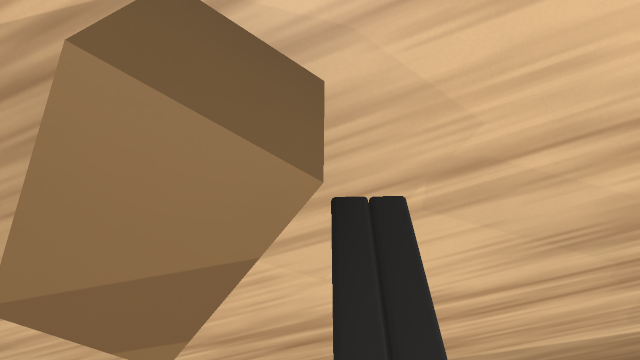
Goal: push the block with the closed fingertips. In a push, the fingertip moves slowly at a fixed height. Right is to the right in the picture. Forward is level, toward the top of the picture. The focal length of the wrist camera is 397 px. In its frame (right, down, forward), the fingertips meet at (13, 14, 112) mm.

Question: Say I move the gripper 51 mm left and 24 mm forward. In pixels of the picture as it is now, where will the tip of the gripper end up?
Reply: (169, 156)

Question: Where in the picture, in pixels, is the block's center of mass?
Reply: (167, 189)

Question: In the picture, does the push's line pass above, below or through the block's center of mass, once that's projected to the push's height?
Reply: Above it

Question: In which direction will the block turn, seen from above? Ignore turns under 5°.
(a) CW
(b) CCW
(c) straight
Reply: b
